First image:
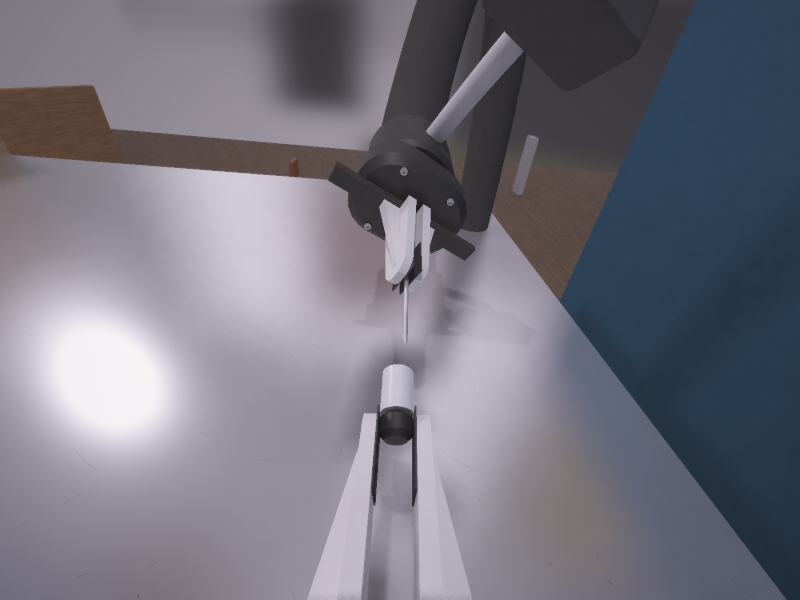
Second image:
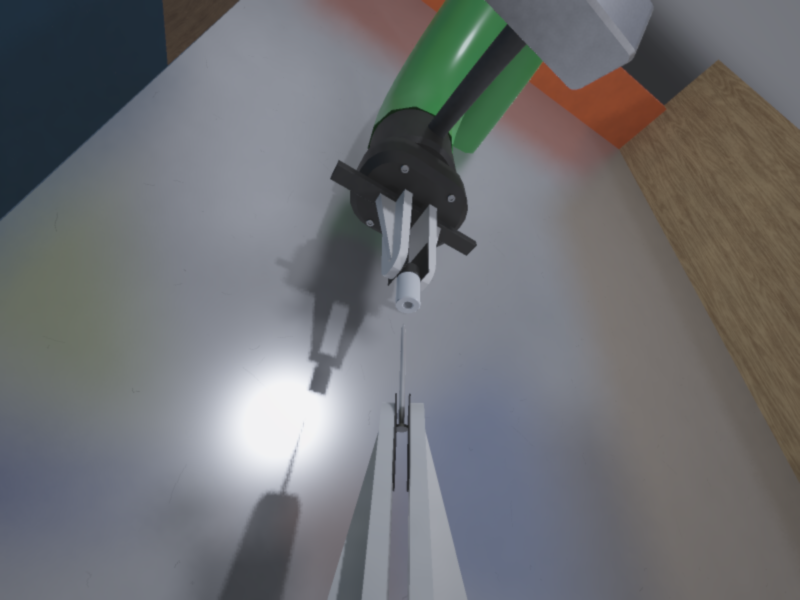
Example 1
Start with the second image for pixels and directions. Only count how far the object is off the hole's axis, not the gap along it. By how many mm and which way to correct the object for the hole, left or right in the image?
1.8 mm right
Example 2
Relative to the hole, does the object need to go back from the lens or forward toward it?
Back from the lens, 1.7 mm.
